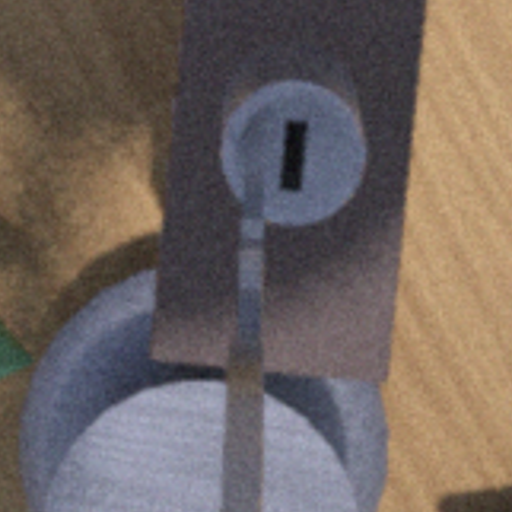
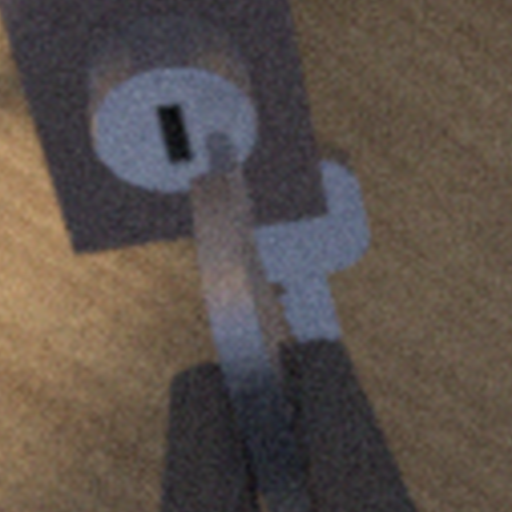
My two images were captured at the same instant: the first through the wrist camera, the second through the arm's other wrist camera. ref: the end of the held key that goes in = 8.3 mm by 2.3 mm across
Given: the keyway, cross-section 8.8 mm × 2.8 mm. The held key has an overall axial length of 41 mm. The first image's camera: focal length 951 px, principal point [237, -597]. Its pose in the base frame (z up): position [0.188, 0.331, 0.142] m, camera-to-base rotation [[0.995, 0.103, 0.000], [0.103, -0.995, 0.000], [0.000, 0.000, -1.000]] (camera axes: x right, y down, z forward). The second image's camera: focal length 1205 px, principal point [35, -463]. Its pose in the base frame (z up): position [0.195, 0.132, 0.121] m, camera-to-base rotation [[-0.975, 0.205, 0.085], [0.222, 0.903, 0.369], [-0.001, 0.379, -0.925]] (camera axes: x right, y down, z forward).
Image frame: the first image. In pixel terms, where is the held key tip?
[254, 174]
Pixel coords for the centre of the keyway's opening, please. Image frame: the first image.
[293, 155]
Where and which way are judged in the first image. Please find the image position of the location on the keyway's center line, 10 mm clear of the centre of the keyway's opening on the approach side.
[298, 226]
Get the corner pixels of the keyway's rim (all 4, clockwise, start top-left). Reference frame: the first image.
[285, 118], [308, 121], [301, 192], [278, 190]
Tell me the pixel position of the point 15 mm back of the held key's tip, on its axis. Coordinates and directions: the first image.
[249, 335]
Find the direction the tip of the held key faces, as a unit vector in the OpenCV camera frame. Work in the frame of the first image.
[0.05, -0.36, 0.93]
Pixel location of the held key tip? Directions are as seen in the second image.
[225, 155]
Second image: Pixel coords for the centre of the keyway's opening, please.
[174, 133]
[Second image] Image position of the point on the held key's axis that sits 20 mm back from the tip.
[245, 276]
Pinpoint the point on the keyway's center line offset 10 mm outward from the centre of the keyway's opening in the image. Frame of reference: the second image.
[185, 218]
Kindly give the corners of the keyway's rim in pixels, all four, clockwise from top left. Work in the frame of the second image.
[154, 106], [180, 101], [194, 161], [169, 165]
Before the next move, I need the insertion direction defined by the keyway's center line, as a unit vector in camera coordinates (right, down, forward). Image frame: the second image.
[0.00, -0.38, 0.93]
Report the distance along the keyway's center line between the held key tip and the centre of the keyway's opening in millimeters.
4 mm
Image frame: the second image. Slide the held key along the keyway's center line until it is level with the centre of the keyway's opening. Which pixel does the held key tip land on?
[220, 126]
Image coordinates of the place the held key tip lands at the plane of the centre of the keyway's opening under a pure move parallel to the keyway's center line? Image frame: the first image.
[253, 151]
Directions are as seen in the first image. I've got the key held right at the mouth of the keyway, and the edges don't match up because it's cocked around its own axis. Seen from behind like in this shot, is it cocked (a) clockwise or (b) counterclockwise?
b
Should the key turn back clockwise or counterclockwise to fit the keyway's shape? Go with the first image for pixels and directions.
clockwise
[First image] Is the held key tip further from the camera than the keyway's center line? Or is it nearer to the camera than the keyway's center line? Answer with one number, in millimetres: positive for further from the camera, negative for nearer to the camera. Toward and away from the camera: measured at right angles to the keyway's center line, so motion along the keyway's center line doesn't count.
-1
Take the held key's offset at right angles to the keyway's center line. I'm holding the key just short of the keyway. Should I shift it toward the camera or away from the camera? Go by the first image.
I should shift it away from the camera.
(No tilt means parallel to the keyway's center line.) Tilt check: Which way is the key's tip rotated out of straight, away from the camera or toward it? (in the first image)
The tip is rotated 21° toward the camera.
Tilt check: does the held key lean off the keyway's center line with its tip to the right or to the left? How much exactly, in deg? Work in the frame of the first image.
4° right
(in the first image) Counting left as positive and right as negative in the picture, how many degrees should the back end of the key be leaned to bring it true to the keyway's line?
-4°
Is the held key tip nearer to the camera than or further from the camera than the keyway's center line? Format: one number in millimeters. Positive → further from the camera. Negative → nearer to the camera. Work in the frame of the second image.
0
